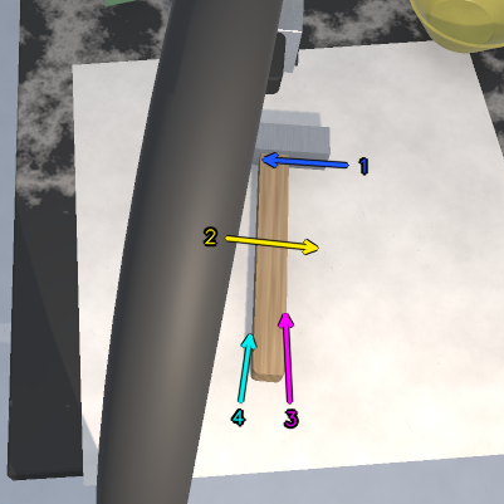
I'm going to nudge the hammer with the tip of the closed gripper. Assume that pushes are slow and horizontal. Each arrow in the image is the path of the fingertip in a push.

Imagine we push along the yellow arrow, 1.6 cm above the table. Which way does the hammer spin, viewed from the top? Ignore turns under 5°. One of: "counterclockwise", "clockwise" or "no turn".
counterclockwise
